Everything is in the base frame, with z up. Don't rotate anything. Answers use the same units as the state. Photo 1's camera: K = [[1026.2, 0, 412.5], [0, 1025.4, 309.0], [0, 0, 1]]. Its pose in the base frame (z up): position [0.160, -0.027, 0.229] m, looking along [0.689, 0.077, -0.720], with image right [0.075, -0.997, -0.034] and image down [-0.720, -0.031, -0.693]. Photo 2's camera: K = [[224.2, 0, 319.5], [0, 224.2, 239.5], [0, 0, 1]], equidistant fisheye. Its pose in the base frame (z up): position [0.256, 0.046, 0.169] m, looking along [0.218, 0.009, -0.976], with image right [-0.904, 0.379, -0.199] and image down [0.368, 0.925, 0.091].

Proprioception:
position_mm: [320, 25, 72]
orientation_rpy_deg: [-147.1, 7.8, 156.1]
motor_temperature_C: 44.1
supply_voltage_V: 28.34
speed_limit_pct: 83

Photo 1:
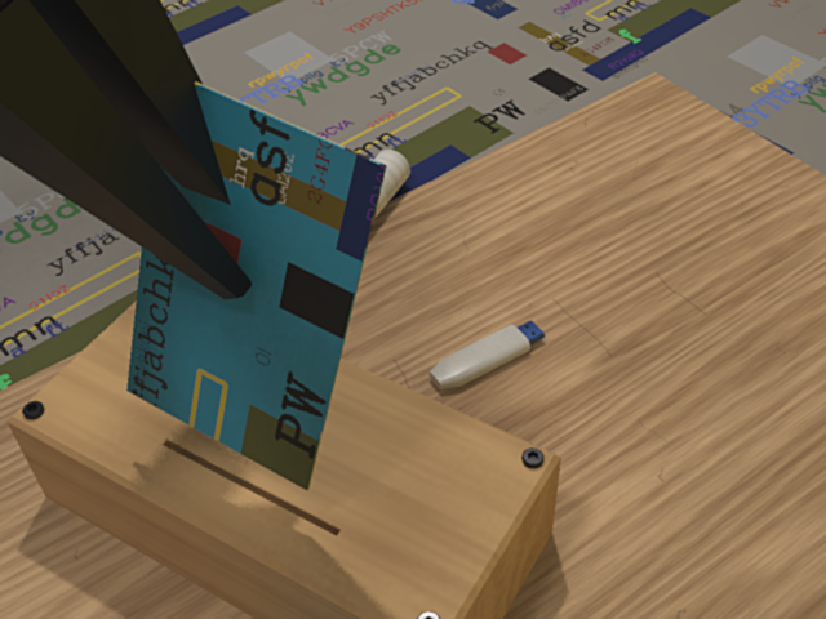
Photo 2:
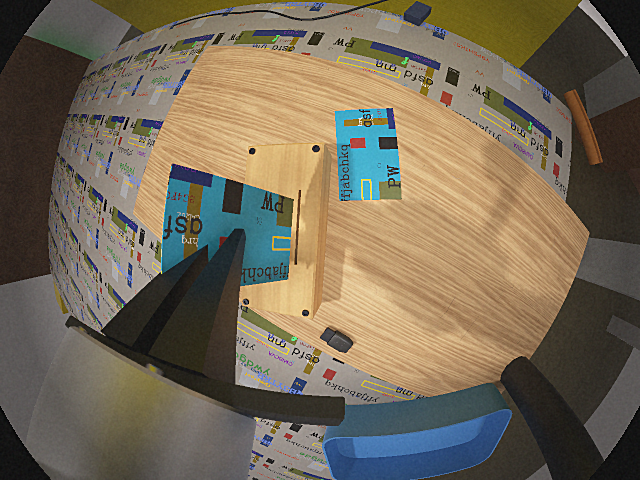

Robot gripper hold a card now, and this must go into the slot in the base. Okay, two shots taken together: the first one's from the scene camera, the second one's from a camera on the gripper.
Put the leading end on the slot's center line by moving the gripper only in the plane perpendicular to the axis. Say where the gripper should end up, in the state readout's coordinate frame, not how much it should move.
[317, 19, 72]
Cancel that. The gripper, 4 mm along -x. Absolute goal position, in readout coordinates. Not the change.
[316, 25, 72]
